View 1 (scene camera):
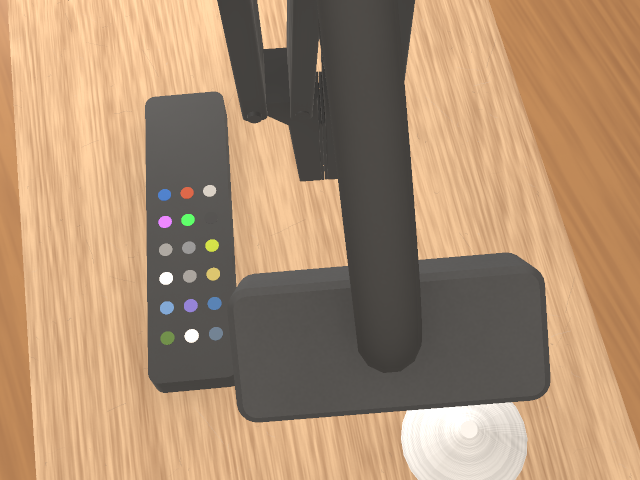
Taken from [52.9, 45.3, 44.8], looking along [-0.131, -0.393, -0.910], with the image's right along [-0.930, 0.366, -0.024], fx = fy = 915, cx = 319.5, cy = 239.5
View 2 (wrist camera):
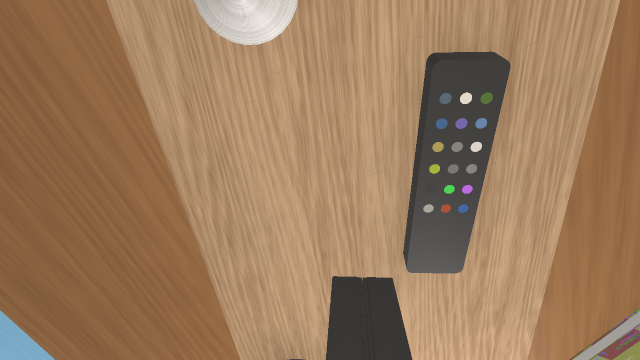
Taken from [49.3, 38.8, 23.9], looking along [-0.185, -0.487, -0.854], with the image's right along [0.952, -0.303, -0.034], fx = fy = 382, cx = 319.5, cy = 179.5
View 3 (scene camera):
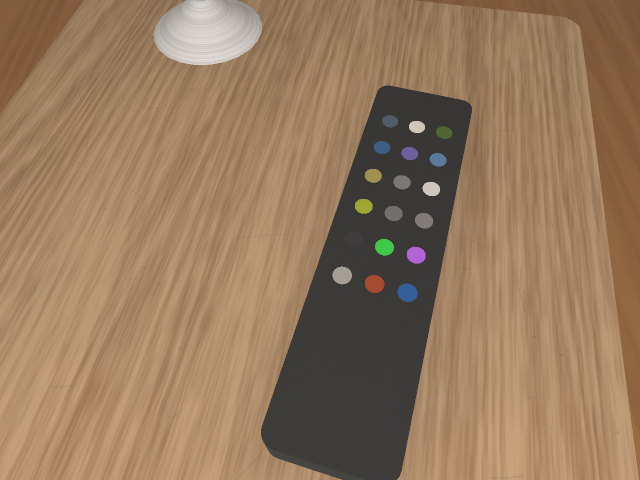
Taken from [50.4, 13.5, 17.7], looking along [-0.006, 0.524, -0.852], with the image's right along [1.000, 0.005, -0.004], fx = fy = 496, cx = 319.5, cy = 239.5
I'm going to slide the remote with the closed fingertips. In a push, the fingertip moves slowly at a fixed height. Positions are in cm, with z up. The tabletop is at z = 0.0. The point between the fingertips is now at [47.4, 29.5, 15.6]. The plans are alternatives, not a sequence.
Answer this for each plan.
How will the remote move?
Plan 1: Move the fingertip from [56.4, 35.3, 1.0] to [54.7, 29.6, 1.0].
It slides along with almost no turn.
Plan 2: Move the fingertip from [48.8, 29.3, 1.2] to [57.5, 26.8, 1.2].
It slides, and turns clockwise by about 40° (seen from above).
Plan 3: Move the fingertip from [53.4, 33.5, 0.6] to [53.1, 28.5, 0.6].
It slides along with almost no turn.
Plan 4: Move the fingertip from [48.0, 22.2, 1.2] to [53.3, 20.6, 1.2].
It slides, and turns counterclockwise by about 25° (seen from above).
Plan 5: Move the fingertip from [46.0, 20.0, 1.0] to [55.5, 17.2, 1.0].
It slides, and turns counterclockwise by about 40° (seen from above).
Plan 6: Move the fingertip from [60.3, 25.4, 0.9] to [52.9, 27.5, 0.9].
It slides, and turns counterclockwise by about 25° (seen from above).
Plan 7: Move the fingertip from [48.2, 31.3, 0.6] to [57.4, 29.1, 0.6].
It slides, and turns clockwise by about 30° (seen from above).
